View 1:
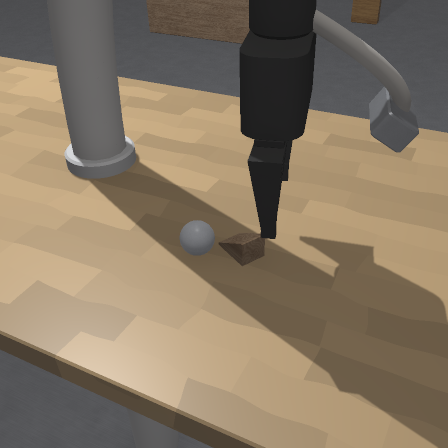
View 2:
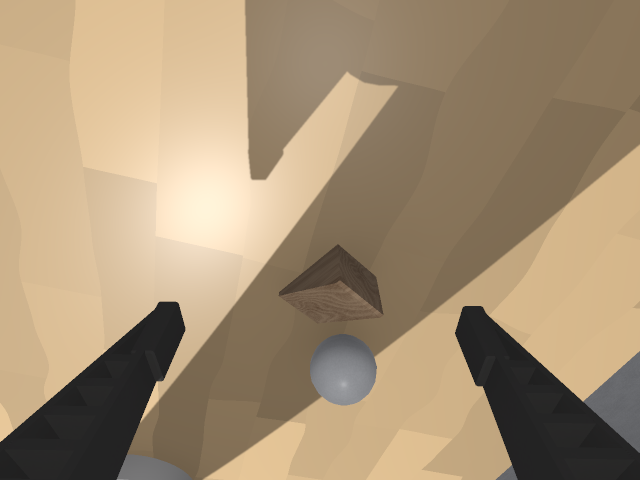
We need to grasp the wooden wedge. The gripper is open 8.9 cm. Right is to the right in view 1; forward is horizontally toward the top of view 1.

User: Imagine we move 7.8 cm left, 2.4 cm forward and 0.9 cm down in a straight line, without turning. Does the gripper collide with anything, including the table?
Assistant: No.
